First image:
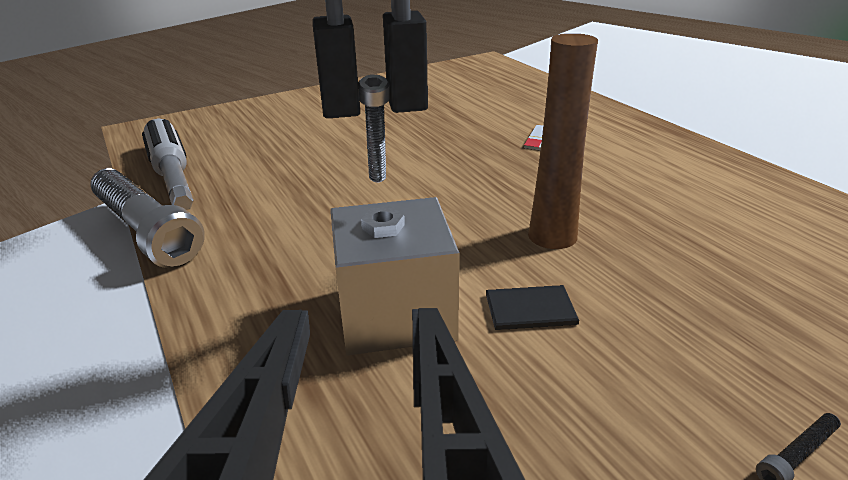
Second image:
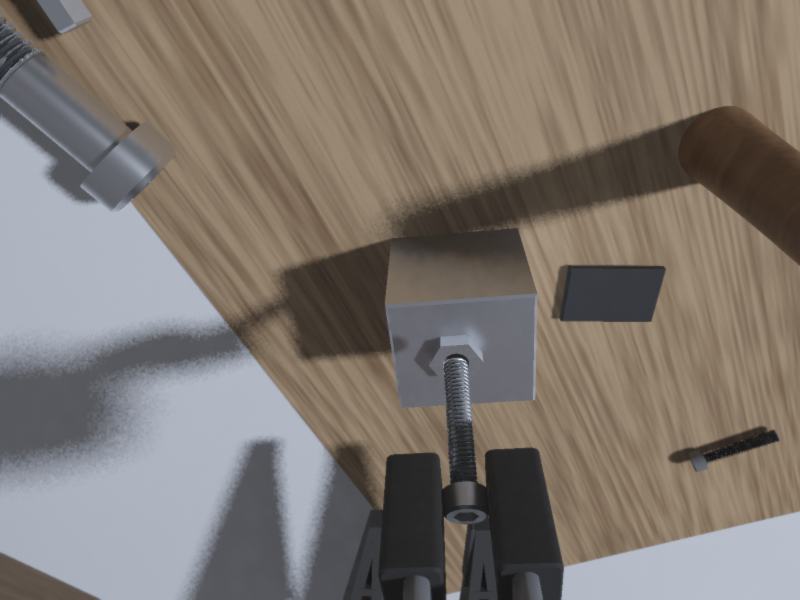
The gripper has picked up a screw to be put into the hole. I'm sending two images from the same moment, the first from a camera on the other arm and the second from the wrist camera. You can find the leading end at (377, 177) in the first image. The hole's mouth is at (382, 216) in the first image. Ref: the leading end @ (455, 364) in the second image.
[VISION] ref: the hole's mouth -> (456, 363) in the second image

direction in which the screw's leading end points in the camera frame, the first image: [-0.02, 0.68, 0.74]
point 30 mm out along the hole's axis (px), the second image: (462, 450)
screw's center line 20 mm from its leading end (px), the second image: (460, 438)
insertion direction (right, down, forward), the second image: [0.02, -0.55, 0.83]
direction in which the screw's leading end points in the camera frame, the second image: [-0.01, -0.75, 0.66]
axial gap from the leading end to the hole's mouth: 10.5 mm
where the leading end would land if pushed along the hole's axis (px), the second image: (453, 337)
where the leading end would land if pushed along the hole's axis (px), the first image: (379, 204)
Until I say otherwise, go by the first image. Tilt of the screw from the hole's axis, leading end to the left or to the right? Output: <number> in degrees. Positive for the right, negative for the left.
-1.2
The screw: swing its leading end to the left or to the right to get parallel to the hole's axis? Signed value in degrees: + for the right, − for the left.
1.2
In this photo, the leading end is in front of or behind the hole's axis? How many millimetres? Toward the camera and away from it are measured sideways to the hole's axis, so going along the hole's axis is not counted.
8.7 mm behind
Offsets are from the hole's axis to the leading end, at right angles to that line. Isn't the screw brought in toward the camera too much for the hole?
No
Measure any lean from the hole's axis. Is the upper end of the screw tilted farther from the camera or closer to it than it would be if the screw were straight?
closer
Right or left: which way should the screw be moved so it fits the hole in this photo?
right
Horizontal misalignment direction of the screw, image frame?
left
